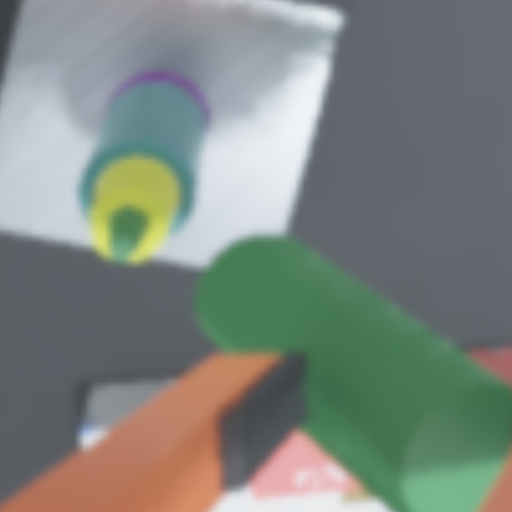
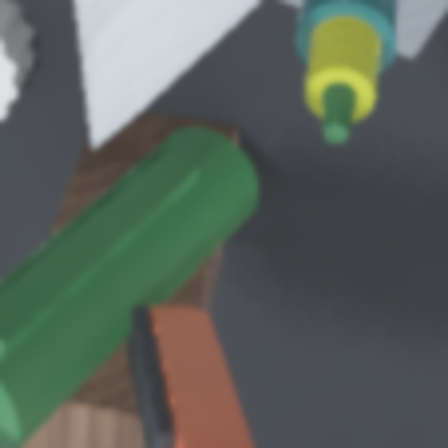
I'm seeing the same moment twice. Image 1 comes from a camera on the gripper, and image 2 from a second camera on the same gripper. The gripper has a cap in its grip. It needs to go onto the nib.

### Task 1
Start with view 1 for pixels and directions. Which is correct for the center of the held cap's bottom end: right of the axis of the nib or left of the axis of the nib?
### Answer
right
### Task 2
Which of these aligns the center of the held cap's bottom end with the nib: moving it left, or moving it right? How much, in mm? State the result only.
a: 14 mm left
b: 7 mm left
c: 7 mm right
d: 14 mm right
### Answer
a
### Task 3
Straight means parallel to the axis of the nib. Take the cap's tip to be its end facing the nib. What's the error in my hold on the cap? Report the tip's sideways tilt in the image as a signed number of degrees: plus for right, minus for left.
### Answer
-21°
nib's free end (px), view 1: [122, 248]
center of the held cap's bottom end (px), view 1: [257, 291]
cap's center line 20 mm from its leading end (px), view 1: [336, 351]
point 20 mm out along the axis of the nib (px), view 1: [106, 306]
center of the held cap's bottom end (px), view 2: [209, 175]
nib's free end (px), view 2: [335, 134]
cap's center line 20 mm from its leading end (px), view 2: [121, 257]
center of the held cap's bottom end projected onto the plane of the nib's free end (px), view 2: [226, 103]
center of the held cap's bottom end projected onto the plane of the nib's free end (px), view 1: [258, 247]
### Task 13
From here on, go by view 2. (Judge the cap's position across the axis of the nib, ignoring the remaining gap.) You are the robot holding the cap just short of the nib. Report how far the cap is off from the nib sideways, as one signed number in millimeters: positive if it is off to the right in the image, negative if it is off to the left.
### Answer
-14 mm
